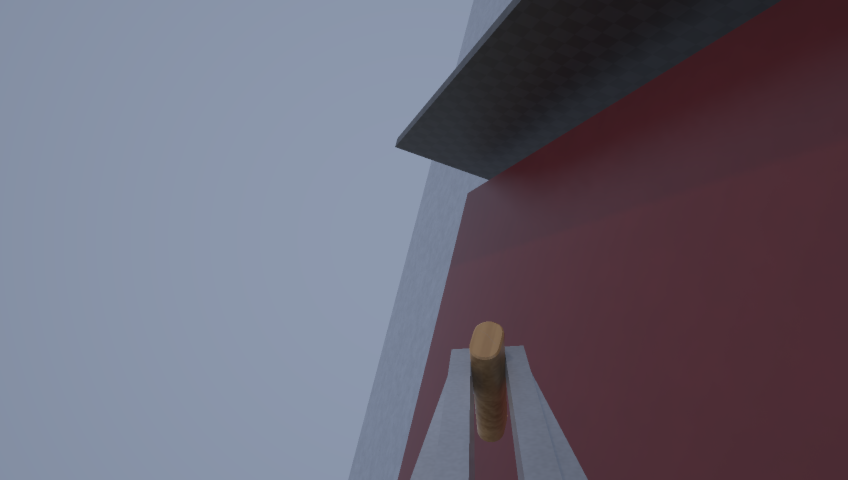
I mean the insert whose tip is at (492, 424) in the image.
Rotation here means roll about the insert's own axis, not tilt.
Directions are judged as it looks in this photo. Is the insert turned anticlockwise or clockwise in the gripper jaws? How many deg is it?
Clockwise, 16°
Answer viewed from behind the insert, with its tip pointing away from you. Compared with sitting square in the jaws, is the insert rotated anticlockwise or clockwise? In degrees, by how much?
Clockwise, 16°
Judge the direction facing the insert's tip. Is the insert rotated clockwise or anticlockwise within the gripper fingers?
Anticlockwise
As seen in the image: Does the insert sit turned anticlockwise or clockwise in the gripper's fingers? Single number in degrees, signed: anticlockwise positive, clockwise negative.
-16
